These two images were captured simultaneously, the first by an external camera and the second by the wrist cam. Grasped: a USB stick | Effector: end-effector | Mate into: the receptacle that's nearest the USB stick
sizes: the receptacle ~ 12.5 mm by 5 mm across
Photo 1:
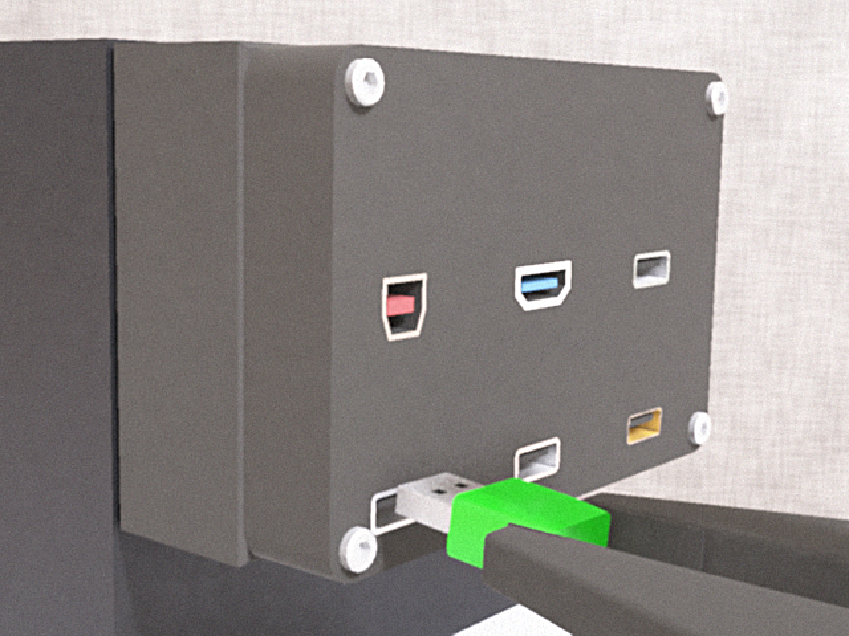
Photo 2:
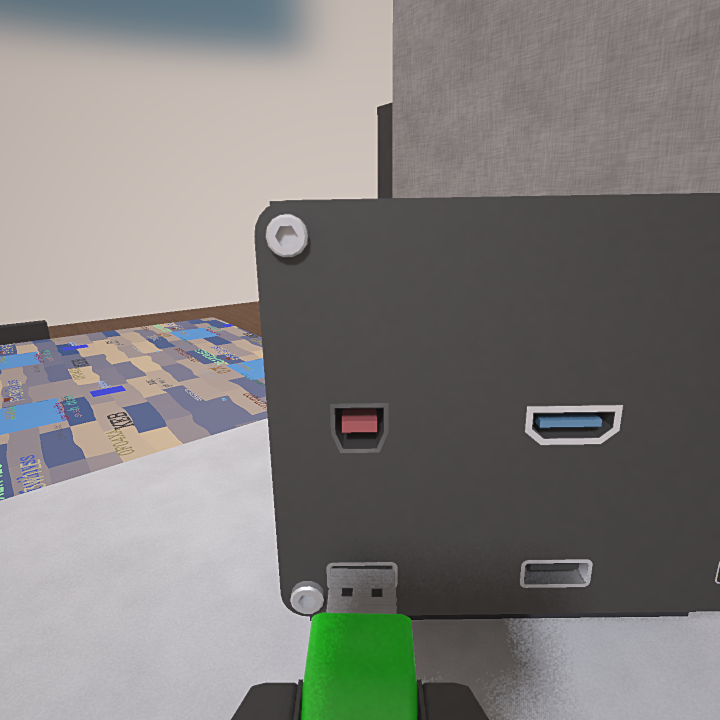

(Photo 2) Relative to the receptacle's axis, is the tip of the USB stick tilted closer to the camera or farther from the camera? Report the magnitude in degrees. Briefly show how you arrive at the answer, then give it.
If it were straight, the USB stick would be seen about 40° from end-on
It's seen about 45° from end-on
Its back end leans 45 - 40 = 5° farther from the camera, so its tip points closer to the camera
Answer: 5 degrees closer
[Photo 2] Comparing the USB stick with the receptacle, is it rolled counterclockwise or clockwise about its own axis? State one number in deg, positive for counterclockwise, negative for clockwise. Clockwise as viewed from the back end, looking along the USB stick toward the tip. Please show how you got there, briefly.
Across its tip, its midline runs from (331, 576) to (394, 577)
Matched to the receptacle, that would run from (331, 577) to (394, 577)
So it's rolled about 1° clockwise
Answer: -1
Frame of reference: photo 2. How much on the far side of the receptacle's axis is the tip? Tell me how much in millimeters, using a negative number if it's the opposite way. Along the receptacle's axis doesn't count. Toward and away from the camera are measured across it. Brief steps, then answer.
Photo 2: tip at (362, 577), receptacle at (362, 576)
Photo 1: tip at (421, 492), receptacle at (400, 506)
Let g be the gap along the axis, d the offset away from photo 2's camera, and s the offset to the right in photo 2
s ≈ 0.1 mm
In photo 2 it looks 0.2 mm out along the axis: 0.64 g + 0.77 d = 0.2
In photo 1 it looks -2.9 mm across the axis (down is positive): 0.94 d - 0.35 s = -2.9
Solving: g = 4.0 mm, d = -3.0 mm
Answer: -3.0
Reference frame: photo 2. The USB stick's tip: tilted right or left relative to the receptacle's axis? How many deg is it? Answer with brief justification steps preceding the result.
Tip at (362, 577)
20 mm back along its center line: (360, 679)
If it were straight, that would be at (363, 670)
The difference has a component of 3.0 px left
At about 6.62 px/mm, that's 3.0 / 6.62 = 0.5 mm
Its back end leans asin(0.5 / 20) = 1° that way, so its tip points right
Answer: 1 degree right
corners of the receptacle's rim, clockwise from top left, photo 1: (375, 499), (425, 483), (425, 512), (374, 530)
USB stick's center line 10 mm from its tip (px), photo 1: (470, 510)
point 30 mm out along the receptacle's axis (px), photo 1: (559, 547)
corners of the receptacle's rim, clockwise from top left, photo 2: (330, 566), (393, 565), (393, 586), (331, 586)
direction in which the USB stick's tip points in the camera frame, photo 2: [0.02, -0.37, 0.93]
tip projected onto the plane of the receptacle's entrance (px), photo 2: (362, 563)
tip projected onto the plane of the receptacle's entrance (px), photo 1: (401, 487)
